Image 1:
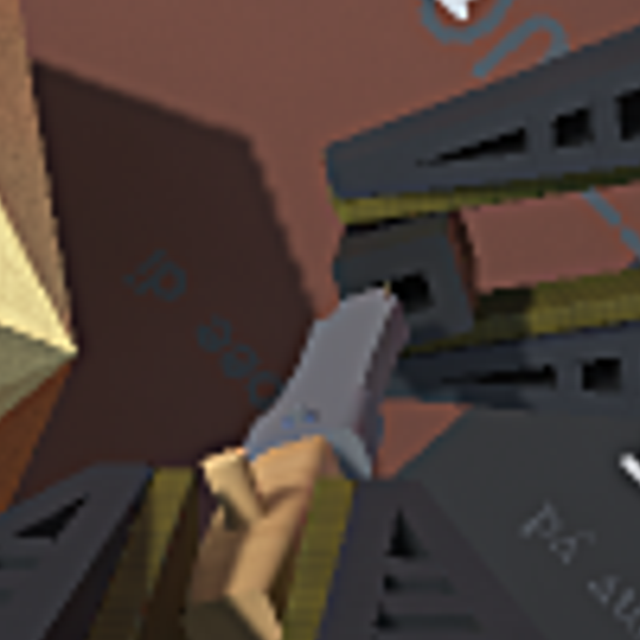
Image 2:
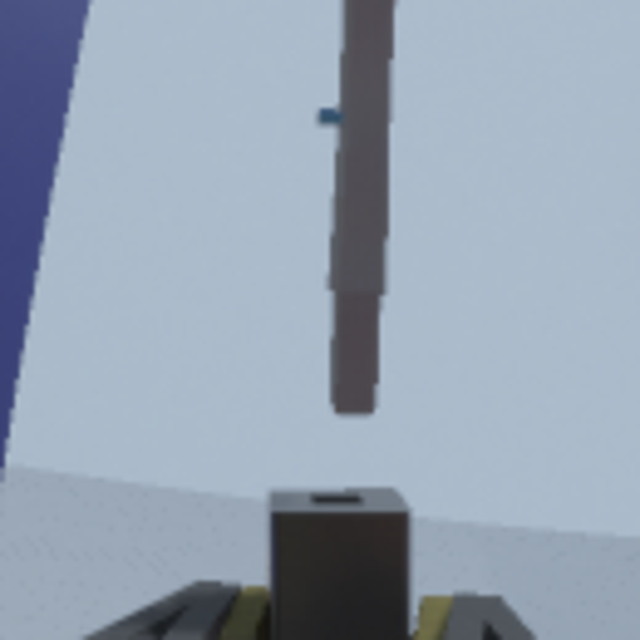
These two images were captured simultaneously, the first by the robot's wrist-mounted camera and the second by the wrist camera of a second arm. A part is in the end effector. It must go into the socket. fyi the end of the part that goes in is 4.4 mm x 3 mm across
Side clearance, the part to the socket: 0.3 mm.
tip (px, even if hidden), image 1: [371, 306]
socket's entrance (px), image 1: [402, 296]
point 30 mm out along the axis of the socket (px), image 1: [384, 388]
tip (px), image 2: [352, 414]
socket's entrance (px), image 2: [337, 499]
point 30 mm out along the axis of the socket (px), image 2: [337, 78]
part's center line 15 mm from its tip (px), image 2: [359, 207]
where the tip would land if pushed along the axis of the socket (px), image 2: [352, 495]
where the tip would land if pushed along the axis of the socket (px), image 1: [375, 290]
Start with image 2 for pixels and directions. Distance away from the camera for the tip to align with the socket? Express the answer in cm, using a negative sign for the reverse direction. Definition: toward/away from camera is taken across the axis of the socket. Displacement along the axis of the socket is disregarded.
-0.2
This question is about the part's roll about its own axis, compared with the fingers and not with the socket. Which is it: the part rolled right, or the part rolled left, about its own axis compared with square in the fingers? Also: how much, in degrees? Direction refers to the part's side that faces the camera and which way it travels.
Unclear from this view: somewhere between 1.0 deg right and 32.0 deg right. I'd look again from closer, or from another side.
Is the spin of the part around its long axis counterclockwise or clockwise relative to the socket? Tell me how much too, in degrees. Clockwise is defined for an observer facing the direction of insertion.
Unclear from this view: somewhere between 3.0 deg clockwise and 28.0 deg counterclockwise. A closer look or another angle would help.
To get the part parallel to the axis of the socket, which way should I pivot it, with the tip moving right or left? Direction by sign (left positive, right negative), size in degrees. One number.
-2.1
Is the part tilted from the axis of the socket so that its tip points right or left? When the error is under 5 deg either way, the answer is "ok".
ok
